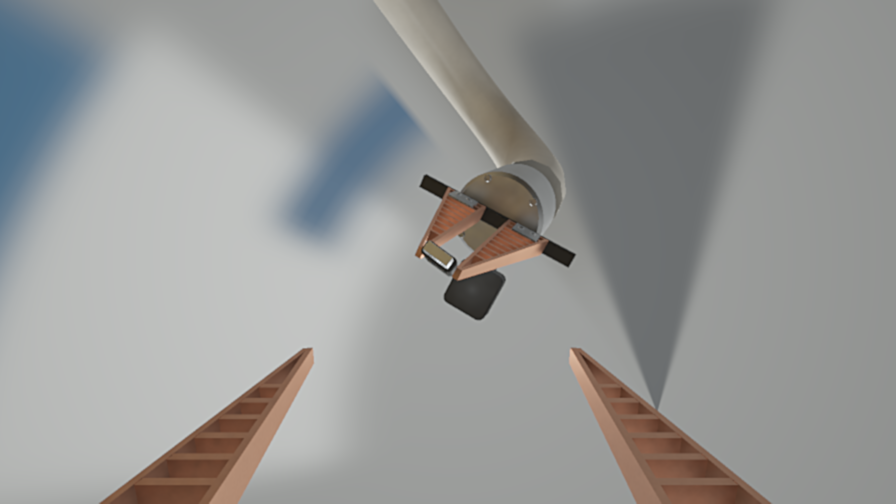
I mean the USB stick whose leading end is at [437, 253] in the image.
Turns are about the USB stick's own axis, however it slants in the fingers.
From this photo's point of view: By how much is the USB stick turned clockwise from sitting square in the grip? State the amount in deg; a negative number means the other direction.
6

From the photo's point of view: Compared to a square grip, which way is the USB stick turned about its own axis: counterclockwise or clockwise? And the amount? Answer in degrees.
6 degrees clockwise

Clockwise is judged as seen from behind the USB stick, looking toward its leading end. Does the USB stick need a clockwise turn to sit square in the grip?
yes
